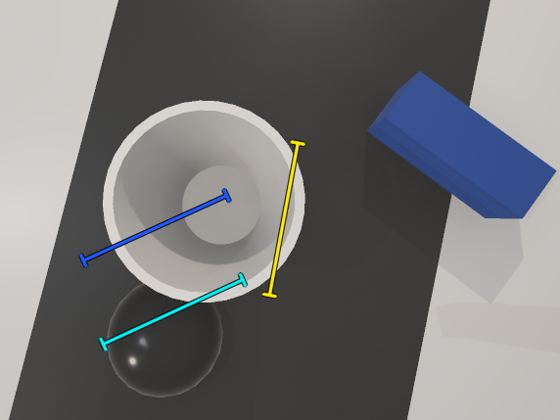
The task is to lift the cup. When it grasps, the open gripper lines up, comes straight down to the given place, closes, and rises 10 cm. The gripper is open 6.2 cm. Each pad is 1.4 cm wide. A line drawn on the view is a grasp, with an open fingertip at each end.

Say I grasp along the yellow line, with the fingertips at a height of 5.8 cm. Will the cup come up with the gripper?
No
